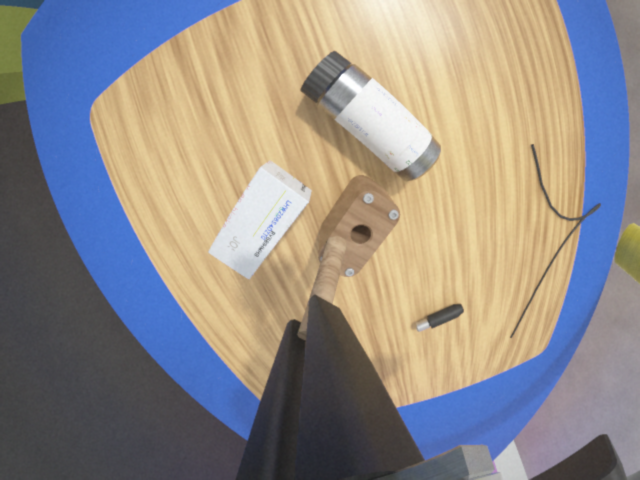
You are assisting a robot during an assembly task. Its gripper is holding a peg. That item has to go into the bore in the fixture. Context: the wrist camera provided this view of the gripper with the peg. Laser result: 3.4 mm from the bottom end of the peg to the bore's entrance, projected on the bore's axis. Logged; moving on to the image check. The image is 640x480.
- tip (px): (336,243)
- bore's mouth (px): (360,235)
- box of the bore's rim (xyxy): [350, 225, 371, 244]
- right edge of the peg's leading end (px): (346,243)
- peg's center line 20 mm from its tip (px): (329,269)
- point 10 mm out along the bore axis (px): (362,243)
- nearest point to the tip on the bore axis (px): (361,237)
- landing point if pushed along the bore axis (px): (336,240)
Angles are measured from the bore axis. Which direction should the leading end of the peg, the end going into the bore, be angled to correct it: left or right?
left
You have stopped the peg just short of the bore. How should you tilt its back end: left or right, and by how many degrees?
Right, 15°
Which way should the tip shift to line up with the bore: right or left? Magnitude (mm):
14.4 mm right
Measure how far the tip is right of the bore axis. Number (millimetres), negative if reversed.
-14.4
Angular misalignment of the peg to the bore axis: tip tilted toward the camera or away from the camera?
toward
